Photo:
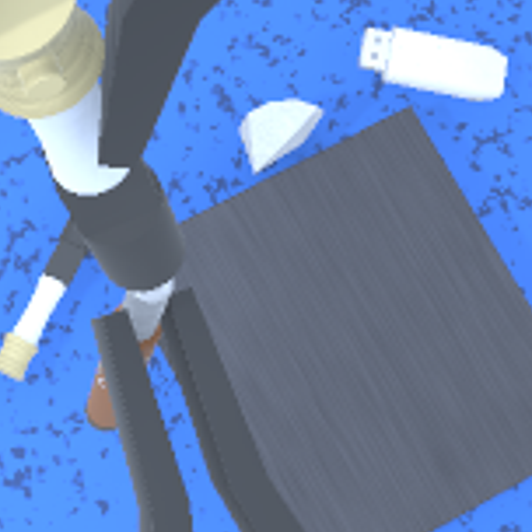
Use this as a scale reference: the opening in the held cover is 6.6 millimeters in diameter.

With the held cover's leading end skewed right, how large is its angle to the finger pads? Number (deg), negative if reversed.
16
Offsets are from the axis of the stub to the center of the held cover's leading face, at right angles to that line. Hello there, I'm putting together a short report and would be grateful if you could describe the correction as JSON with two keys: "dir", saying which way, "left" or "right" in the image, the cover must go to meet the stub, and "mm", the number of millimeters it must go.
{"dir": "right", "mm": 2.5}
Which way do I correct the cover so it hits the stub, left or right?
right
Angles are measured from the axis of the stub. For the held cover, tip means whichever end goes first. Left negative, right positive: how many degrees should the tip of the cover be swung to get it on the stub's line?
-15°
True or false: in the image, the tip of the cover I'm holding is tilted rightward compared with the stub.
True
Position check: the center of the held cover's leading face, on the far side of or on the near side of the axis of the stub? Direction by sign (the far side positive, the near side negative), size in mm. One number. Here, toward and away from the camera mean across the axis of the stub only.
-0.9
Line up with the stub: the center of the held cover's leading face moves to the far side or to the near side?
far side
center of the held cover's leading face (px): [142, 251]
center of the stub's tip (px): [152, 280]
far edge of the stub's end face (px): [157, 264]
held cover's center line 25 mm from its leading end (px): [103, 178]
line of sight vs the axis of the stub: 18°
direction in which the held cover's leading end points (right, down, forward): [0.26, 0.29, 0.92]
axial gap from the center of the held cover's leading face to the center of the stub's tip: 12.9 mm
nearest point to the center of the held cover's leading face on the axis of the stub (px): [162, 251]
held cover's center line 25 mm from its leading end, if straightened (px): [164, 179]
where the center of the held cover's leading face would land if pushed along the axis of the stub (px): [133, 280]
